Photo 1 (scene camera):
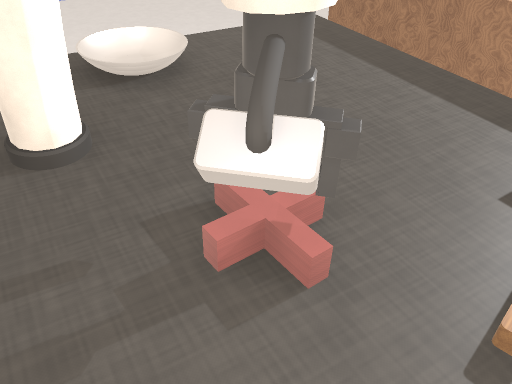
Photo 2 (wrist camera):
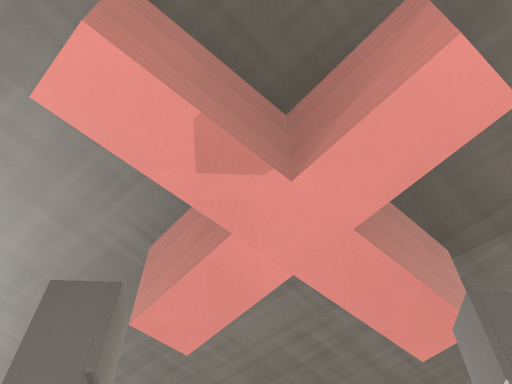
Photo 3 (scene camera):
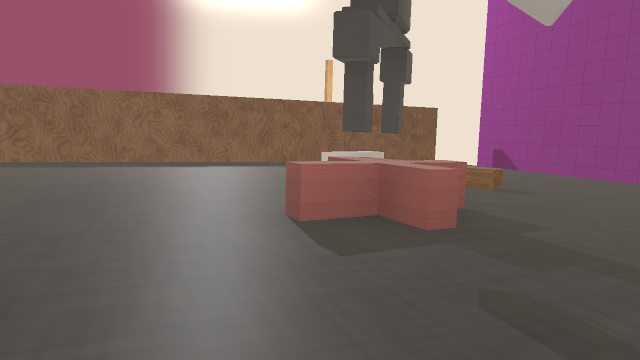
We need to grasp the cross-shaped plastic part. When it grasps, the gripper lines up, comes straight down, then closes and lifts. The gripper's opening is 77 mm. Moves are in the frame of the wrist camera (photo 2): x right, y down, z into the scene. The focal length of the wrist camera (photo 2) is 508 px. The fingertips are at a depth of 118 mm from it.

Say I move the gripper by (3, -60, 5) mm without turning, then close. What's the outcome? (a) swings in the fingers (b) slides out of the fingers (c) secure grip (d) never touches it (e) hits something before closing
e

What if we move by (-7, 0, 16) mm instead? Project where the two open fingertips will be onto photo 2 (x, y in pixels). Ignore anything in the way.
(115, 288) and (409, 295)

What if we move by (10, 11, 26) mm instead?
(183, 318) and (455, 325)
